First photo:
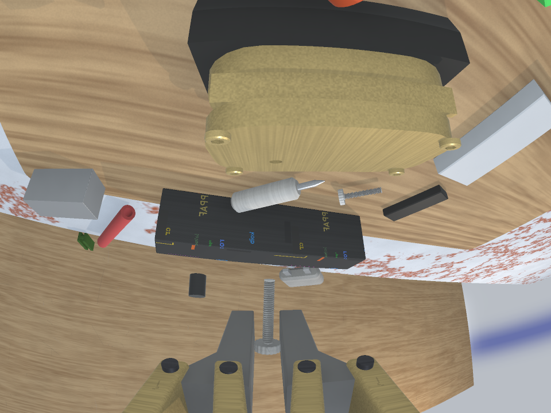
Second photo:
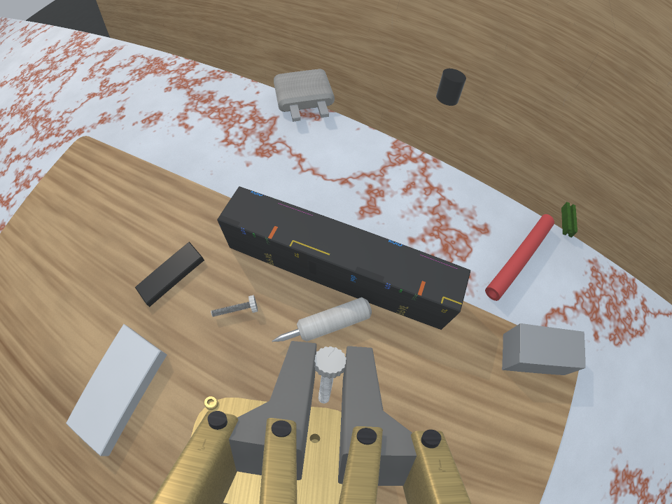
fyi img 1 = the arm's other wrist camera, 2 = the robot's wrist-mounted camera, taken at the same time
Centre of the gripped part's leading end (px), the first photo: [269, 279]
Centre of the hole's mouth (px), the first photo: [275, 161]
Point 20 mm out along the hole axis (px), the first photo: [276, 219]
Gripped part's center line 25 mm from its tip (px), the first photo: [267, 347]
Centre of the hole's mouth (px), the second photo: [314, 438]
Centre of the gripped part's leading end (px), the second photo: [323, 398]
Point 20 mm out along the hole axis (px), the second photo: [315, 421]
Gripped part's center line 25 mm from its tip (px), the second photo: [330, 361]
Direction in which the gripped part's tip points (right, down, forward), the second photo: [-0.10, 0.76, 0.64]
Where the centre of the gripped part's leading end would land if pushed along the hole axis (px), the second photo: [321, 438]
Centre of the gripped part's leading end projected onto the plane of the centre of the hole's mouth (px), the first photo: [268, 162]
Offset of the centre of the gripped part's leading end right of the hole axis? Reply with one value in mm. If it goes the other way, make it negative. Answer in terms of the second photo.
3
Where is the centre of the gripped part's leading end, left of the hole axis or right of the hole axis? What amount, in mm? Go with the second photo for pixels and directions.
Right, 3 mm
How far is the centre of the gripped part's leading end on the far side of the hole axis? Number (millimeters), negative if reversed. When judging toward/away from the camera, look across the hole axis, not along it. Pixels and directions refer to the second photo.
0
